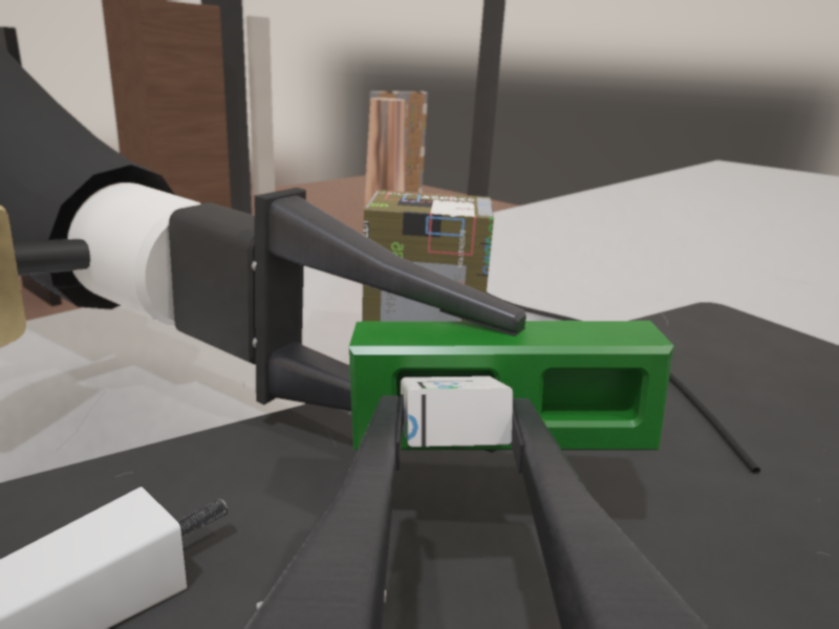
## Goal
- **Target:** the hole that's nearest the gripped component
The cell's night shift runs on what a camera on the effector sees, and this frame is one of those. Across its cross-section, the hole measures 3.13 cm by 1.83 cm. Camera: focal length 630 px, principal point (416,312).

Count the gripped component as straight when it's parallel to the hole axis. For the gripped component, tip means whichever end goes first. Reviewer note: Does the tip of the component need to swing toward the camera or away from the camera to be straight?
The tip needs to swing 19° toward the camera.
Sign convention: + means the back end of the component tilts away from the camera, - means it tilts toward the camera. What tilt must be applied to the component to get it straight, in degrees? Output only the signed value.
+19
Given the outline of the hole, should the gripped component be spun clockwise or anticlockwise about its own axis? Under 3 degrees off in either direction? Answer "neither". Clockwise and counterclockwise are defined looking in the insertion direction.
neither
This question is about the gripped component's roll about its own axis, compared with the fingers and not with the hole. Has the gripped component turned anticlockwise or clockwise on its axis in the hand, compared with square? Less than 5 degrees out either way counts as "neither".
neither
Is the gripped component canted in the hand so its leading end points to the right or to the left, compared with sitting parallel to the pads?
Left
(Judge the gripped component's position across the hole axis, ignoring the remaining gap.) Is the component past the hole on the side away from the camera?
No
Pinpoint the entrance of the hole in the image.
(445,397)
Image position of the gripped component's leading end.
(447,402)
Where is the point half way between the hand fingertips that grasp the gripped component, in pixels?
(454,407)
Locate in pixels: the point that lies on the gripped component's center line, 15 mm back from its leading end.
(454,410)
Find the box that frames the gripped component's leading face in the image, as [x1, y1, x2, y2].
[401, 376, 492, 428]
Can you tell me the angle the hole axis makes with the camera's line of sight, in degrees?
27
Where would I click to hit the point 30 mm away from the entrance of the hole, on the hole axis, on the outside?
(448,448)
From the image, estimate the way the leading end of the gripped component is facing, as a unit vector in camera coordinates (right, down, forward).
[-0.10, -0.01, 1.00]
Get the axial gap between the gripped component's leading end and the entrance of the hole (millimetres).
4.5
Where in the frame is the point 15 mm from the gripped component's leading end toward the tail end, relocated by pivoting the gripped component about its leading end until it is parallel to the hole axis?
(448,427)
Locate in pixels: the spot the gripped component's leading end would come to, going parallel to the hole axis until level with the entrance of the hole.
(446,395)
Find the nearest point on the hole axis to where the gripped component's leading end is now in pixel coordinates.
(445,404)
